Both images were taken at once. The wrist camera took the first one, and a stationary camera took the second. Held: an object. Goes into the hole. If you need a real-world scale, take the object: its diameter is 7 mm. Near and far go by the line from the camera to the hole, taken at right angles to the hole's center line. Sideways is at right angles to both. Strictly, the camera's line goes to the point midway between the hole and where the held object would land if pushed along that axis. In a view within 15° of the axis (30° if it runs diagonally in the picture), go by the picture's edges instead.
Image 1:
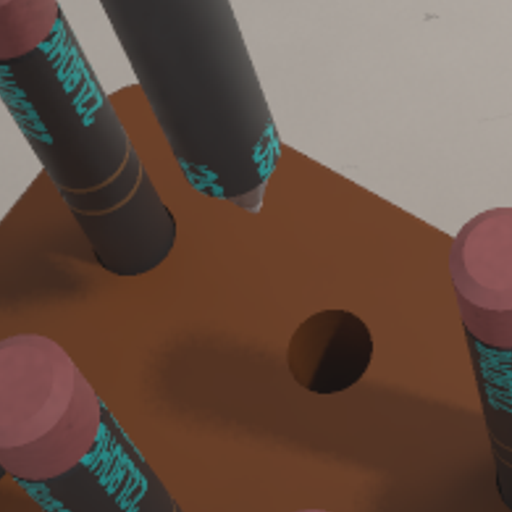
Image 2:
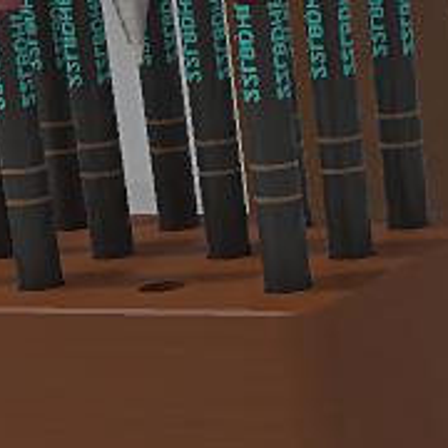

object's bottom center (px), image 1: (255, 209)
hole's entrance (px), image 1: (330, 350)
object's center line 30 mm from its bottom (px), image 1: (174, 20)
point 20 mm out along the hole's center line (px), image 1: (296, 268)
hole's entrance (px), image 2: (161, 286)
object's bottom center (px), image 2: (138, 62)
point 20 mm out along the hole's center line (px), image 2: (144, 156)
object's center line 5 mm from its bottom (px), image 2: (134, 28)
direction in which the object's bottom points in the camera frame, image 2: [0.09, 0.93, 0.34]
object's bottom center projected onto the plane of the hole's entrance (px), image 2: (168, 285)
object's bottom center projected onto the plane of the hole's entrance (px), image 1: (318, 358)
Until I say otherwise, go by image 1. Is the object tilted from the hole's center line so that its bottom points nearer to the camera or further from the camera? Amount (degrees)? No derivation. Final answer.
0°
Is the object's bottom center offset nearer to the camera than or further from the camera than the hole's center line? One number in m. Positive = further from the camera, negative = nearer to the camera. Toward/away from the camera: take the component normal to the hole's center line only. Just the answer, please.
0.000
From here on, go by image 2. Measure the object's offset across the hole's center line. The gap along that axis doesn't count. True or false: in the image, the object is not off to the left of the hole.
True
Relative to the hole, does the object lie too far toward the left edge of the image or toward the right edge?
It lies too far toward the right edge.
